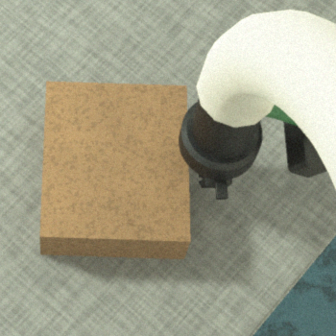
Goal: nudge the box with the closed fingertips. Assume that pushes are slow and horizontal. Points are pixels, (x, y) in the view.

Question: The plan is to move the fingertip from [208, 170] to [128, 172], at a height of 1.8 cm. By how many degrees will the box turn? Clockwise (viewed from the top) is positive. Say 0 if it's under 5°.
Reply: 0
